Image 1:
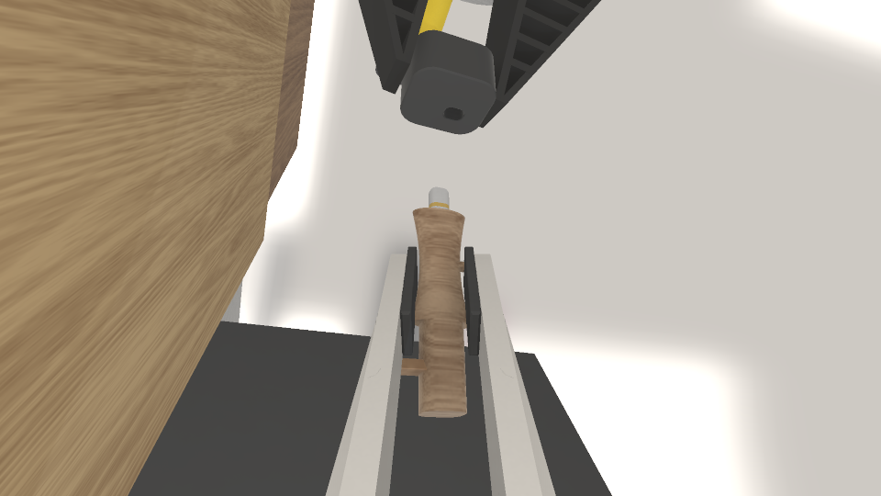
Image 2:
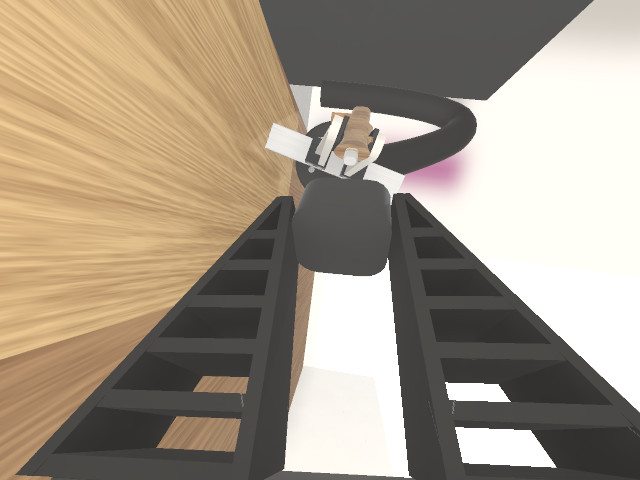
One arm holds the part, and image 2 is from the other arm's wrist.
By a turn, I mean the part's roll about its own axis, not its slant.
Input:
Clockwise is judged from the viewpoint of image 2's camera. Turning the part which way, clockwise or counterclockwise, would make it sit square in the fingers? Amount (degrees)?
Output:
clockwise, 18°
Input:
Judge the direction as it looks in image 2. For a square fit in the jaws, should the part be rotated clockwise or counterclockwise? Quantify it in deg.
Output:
clockwise, 18°
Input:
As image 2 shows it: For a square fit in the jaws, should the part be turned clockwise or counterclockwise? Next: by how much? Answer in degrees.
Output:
clockwise, 18°
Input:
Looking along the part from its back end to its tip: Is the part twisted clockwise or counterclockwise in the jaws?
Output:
clockwise
